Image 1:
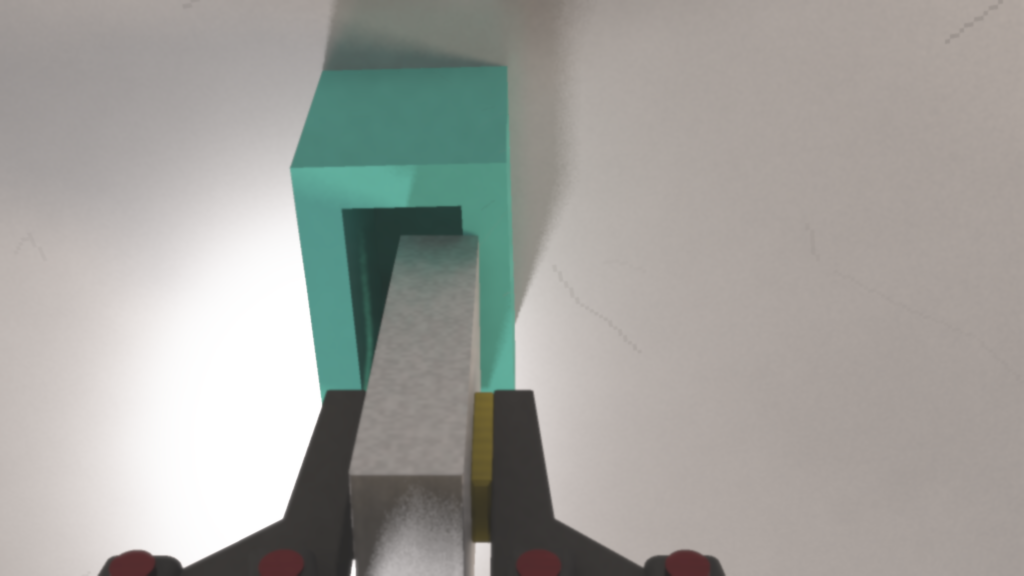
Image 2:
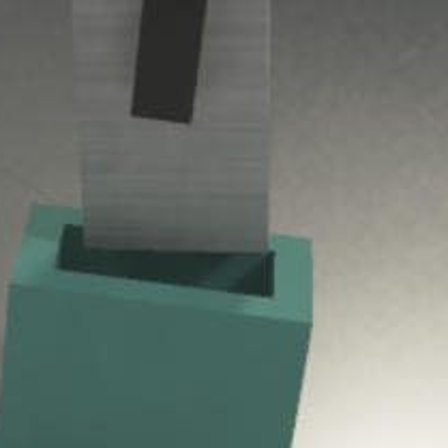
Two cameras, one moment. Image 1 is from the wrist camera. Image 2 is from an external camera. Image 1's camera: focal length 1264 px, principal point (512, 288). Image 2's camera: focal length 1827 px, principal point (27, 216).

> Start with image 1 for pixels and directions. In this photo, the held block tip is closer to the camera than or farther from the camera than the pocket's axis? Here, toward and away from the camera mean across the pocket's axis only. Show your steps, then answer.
Image 1: leading end at (442, 333), pocket at (410, 317)
Image 2: leading end at (178, 236), pocket at (166, 259)
Let g be the gap along the axis, d the offset away from image 1's camera, and s the offset to the right in image 1
s ≈ 4.9 mm
In image 1 it looks 1.8 mm out along the axis: 0.55 g + 0.83 d - 0.02 s = 1.8
In image 2 it looks 4.2 mm out along the axis: 0.88 g - 0.07 d + 0.47 s = 4.2
Solving: g = 2.2 mm, d = 0.8 mm
Final answer: farther
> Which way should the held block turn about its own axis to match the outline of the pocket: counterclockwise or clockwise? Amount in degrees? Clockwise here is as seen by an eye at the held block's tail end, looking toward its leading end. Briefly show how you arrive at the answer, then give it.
Across its leading end, its midline runs from (404, 333) to (479, 333)
Matched to the pocket, that would run from (404, 334) to (479, 332)
So it's rolled about 2° clockwise
Final answer: counterclockwise, 2 degrees
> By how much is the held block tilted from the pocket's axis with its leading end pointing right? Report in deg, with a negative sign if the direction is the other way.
1
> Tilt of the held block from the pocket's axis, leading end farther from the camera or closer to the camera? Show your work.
If it were straight, the held block would be seen about 34° from end-on
It's seen about 26° from end-on
Its tail end leans 34 - 26 = 8° closer to the camera, so its leading end points farther from the camera
Final answer: farther
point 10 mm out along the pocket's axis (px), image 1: (405, 356)
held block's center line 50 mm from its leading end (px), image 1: (419, 531)
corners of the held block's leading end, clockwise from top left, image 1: (400, 235), (478, 235), (480, 425), (408, 425)
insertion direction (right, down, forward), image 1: [0.00, -0.53, 0.85]
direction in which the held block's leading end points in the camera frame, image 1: [0.00, -0.41, 0.91]
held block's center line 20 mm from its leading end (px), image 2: (175, 129)
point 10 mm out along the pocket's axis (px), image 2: (172, 207)
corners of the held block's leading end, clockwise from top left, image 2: (92, 220), (270, 223), (267, 253), (84, 249)
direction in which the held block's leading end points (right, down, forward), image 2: [0.06, 0.90, 0.44]
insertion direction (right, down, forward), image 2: [-0.08, 0.88, 0.46]
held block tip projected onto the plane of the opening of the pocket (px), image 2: (176, 248)
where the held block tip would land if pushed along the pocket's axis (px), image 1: (442, 325)
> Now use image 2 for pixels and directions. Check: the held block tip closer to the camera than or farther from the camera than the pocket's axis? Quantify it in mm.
farther, 4.7 mm
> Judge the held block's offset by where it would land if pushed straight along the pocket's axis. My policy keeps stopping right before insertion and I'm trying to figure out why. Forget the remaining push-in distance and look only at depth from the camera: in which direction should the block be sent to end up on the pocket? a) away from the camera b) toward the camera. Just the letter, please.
b
